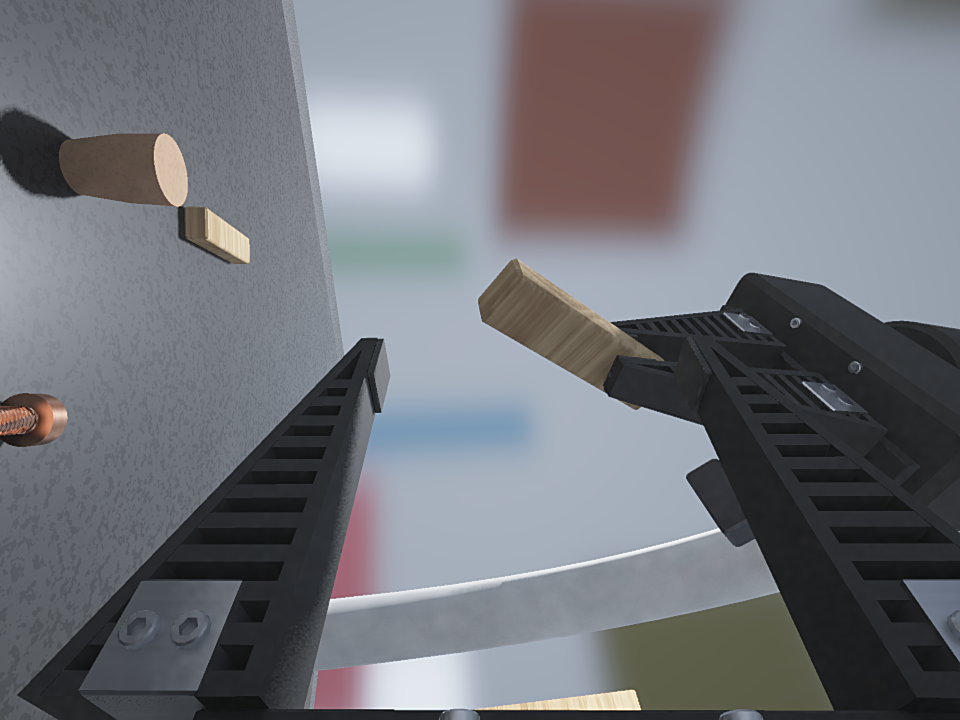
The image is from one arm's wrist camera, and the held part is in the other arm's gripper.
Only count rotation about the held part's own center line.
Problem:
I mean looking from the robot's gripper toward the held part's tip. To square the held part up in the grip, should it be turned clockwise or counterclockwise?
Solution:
clockwise
